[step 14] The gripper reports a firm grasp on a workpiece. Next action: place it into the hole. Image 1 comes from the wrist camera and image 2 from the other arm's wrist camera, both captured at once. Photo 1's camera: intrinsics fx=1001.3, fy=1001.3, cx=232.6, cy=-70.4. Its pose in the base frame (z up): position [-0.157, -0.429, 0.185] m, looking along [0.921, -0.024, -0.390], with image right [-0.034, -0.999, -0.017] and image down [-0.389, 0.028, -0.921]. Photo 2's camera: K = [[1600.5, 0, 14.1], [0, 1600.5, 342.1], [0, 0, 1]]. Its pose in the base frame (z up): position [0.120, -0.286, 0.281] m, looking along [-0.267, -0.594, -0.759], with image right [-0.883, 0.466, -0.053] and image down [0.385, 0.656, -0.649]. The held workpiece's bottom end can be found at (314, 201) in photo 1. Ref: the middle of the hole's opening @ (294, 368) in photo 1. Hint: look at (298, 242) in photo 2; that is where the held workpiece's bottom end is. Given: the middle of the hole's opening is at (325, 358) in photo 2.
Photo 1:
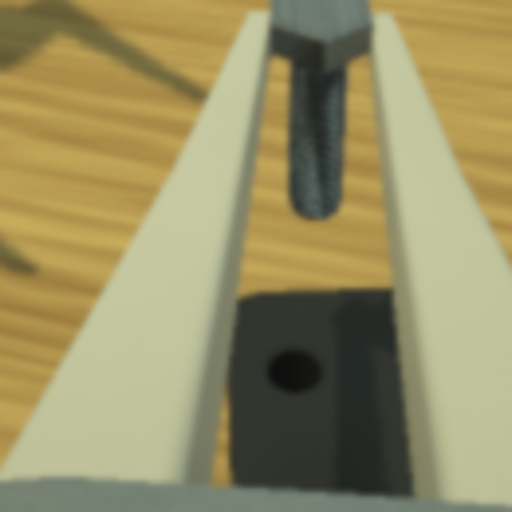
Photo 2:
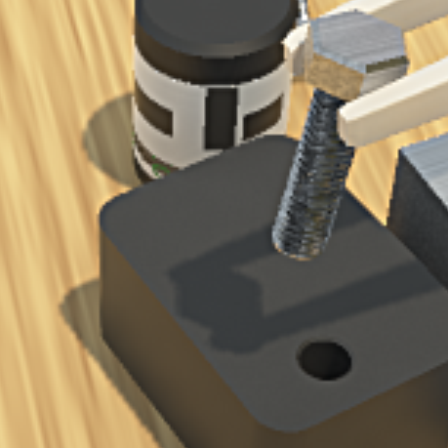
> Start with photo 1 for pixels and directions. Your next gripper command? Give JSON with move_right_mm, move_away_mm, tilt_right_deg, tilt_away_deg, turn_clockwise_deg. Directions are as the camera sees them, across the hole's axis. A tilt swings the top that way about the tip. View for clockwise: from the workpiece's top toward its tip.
{"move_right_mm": -3.3, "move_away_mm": -7.3, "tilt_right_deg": 0, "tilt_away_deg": 10, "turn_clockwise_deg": 0}
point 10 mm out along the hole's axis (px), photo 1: (295, 327)
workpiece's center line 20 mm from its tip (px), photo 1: (317, 119)
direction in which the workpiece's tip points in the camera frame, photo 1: [0.03, 0.84, 0.54]
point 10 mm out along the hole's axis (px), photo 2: (330, 324)
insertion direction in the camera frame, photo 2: [0.05, 0.65, 0.76]
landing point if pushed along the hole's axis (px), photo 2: (284, 357)
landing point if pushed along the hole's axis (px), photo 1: (312, 339)
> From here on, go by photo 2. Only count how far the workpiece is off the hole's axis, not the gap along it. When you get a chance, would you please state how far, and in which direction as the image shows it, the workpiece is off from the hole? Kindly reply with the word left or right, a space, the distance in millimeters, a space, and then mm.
left 7.9 mm
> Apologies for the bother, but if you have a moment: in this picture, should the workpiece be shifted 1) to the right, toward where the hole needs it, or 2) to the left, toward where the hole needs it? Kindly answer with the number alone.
1
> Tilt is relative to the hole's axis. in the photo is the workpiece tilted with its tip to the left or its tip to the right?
left
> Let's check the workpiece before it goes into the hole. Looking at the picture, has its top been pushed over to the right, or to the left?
Right
